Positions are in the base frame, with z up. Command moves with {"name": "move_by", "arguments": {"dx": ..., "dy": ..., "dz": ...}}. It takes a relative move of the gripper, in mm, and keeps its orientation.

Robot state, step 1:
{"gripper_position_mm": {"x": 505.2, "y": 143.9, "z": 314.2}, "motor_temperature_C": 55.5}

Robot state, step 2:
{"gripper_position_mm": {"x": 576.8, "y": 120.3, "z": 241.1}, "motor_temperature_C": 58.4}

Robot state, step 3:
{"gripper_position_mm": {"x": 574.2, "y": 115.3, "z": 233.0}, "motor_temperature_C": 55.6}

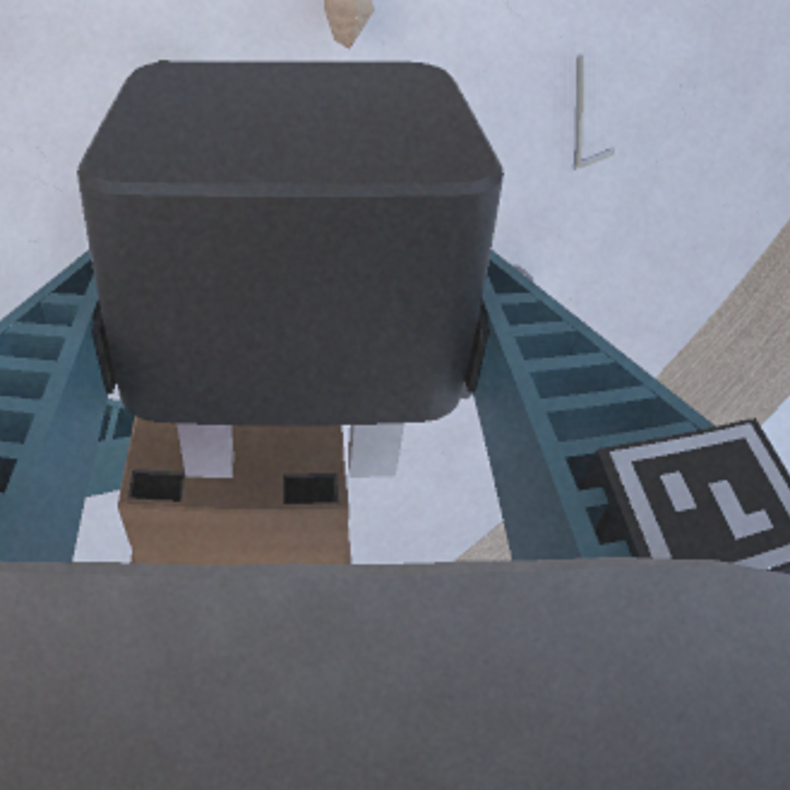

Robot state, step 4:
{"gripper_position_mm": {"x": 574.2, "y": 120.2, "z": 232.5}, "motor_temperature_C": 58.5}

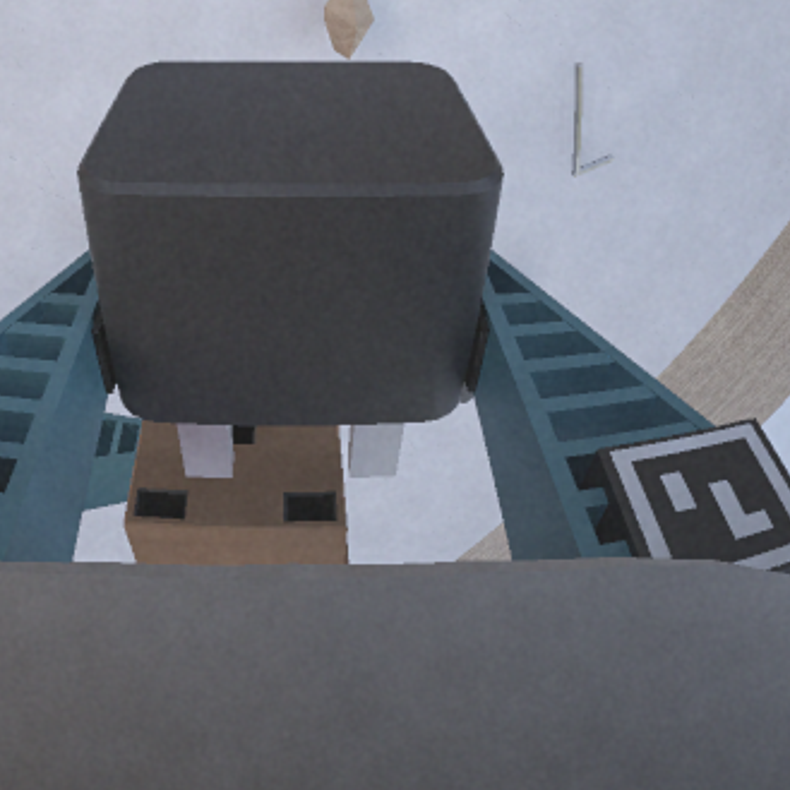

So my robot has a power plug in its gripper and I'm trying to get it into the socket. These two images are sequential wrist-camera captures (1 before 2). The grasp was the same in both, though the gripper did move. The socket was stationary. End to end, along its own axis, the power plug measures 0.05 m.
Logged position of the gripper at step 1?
{"x": 505.2, "y": 143.9, "z": 314.2}
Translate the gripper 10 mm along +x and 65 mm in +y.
{"name": "move_by", "arguments": {"dx": 10.0, "dy": 65.0, "dz": 0.0}}
